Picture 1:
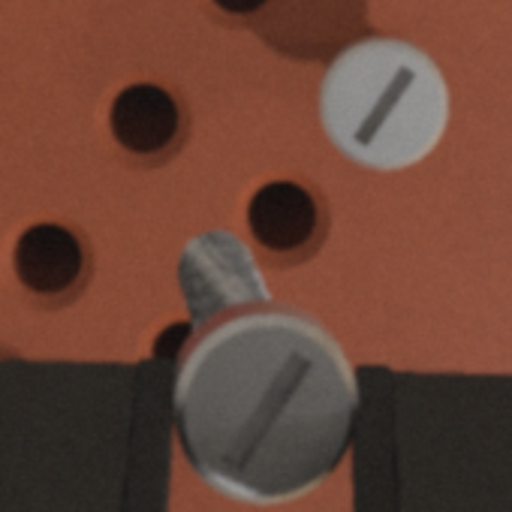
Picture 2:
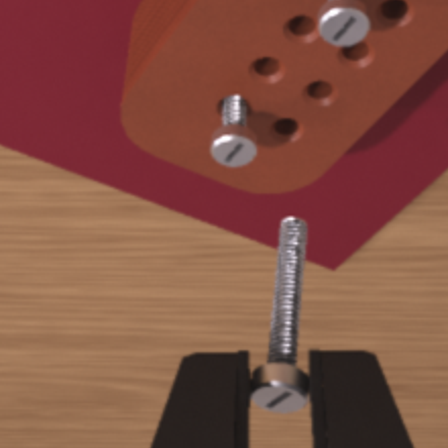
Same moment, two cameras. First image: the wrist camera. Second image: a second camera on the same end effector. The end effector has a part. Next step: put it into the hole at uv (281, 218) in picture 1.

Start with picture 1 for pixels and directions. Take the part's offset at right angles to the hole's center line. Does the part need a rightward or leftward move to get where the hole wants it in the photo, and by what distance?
Rightward, 3 mm
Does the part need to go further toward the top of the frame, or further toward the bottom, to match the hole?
Further toward the bottom
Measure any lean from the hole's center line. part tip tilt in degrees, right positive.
-6
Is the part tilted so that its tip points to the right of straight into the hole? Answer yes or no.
no
